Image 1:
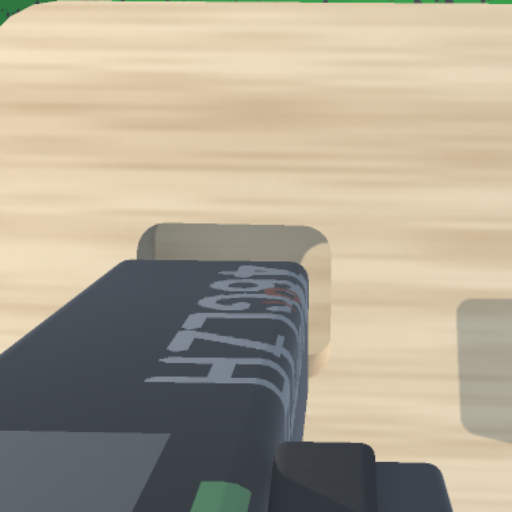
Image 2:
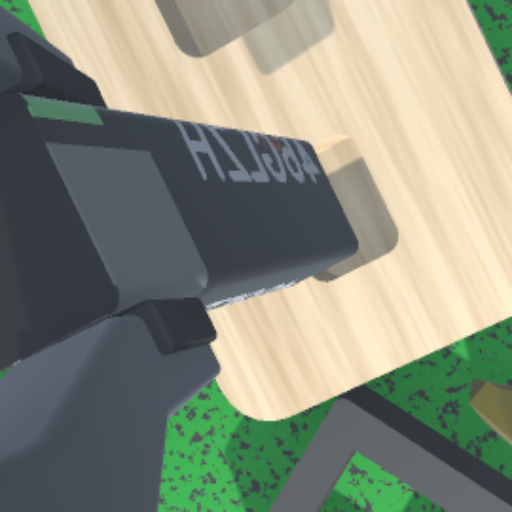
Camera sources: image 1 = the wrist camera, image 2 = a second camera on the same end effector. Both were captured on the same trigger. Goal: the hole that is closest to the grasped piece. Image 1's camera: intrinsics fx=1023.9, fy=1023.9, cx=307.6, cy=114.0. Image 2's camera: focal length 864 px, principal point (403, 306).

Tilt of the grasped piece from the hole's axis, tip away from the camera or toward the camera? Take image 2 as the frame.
toward
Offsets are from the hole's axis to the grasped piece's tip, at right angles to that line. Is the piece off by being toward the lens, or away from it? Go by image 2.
Away from the lens, 1 mm.
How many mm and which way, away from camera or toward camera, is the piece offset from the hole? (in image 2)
1 mm away from the camera.
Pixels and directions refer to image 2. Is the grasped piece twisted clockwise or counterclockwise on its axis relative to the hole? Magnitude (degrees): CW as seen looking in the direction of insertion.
0°
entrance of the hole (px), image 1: (233, 301)
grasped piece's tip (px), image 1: (209, 334)
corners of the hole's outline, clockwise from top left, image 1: (137, 222), (331, 226), (330, 380), (136, 374)
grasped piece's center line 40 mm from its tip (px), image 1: (144, 454)
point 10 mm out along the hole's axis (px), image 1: (223, 318)
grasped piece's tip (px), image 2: (295, 214)
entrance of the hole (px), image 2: (332, 208)
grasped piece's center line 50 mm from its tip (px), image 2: (158, 224)
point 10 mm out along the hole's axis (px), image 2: (317, 210)
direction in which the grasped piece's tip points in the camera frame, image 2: [0.24, -0.13, 0.96]
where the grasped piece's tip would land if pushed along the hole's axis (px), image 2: (328, 210)
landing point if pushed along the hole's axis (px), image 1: (233, 294)
